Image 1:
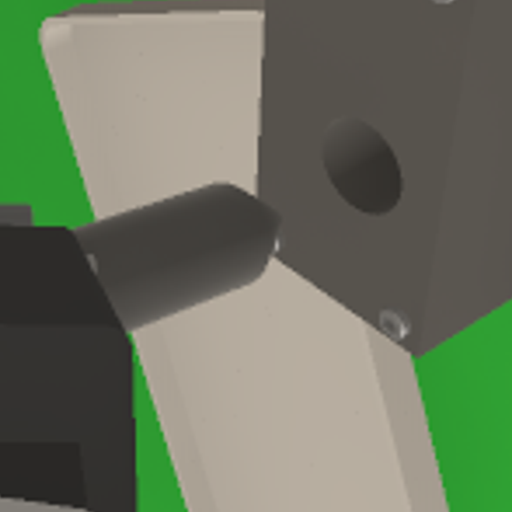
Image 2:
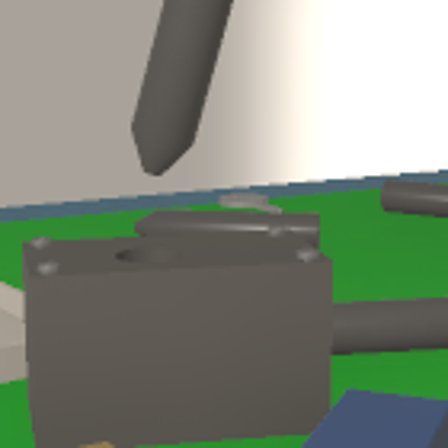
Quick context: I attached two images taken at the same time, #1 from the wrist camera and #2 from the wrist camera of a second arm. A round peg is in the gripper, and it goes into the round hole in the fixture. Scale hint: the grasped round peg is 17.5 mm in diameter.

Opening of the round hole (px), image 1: (360, 166)
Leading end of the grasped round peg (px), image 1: (269, 219)
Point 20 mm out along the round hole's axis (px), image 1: (275, 212)
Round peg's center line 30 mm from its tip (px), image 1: (144, 264)
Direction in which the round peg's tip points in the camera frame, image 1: [0.78, -0.24, 0.58]
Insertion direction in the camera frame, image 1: [0.83, -0.41, 0.37]
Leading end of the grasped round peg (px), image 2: (152, 173)
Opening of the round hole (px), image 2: (149, 255)
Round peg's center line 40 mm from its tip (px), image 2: (191, 27)
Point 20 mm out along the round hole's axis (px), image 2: (148, 183)
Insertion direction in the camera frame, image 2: [0.02, 0.98, 0.21]
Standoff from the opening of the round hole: 22.9 mm
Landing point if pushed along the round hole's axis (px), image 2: (153, 256)
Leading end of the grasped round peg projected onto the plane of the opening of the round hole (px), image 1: (368, 166)
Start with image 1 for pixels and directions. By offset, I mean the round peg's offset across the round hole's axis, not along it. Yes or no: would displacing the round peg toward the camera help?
No
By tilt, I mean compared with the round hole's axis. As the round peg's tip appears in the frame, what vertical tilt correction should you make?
Tip tilted up
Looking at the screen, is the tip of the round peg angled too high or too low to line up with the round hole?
Too low
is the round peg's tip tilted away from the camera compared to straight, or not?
yes
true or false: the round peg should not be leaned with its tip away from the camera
true
